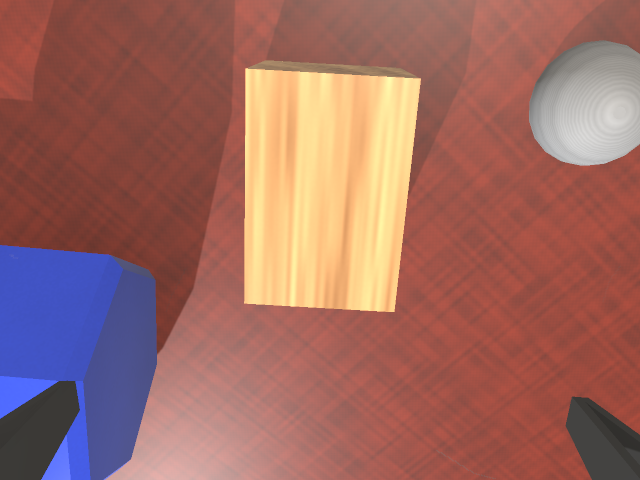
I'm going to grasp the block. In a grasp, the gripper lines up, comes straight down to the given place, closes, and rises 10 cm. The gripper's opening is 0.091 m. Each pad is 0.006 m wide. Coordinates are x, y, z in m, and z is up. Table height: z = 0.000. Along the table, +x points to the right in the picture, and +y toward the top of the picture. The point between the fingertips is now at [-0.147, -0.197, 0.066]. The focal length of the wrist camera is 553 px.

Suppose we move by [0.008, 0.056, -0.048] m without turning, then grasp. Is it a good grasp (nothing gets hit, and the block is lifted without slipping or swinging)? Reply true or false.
true

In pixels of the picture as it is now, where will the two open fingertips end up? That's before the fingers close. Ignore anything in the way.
[164, 67] and [559, 76]

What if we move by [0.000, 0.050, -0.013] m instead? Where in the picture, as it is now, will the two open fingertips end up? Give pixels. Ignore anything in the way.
[64, 111] and [585, 125]
